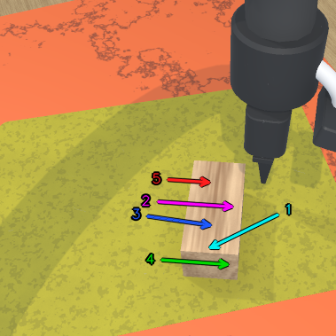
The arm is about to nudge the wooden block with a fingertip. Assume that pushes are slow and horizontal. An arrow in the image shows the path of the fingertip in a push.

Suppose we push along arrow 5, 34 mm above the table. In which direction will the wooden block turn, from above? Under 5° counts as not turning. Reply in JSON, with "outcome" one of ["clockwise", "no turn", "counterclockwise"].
{"outcome": "clockwise"}
